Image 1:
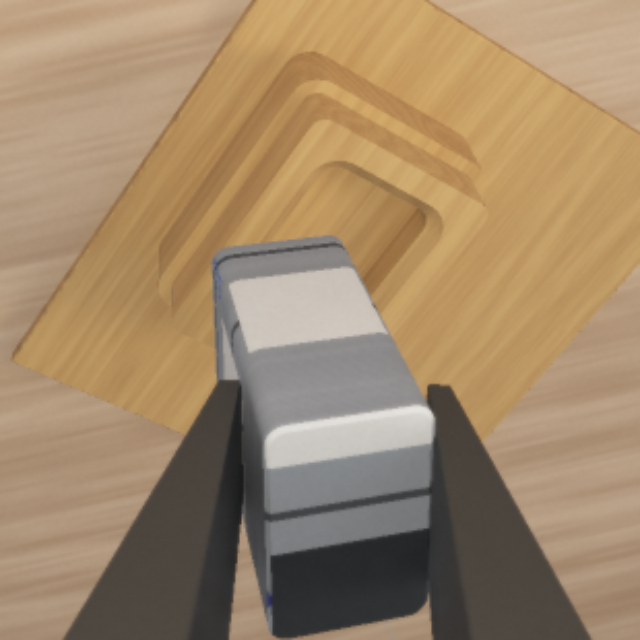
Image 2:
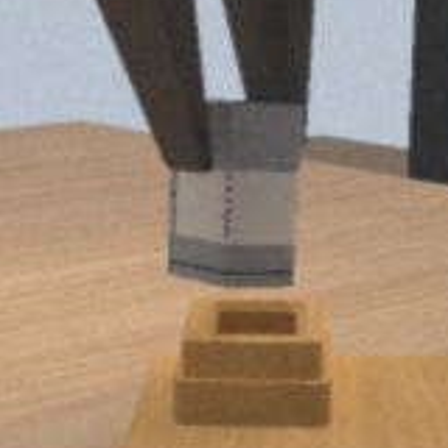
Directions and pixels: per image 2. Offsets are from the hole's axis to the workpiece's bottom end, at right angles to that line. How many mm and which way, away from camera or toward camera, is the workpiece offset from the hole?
6.1 mm toward the camera.

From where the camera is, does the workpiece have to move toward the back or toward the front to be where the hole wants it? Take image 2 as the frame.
back

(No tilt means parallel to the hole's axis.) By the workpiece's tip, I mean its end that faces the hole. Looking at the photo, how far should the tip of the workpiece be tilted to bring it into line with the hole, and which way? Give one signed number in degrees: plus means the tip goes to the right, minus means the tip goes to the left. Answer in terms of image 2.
3°

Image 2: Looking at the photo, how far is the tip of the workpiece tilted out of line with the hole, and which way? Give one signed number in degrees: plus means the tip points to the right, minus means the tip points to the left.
-3°

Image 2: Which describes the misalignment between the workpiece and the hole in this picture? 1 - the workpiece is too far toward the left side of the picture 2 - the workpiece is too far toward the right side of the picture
1

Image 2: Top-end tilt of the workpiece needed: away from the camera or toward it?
The top end needs tilting 7° toward the camera.

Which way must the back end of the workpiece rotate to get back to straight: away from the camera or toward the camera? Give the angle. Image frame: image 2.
Toward the camera, 7°

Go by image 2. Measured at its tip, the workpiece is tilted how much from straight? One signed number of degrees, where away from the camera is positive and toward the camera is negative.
-7°
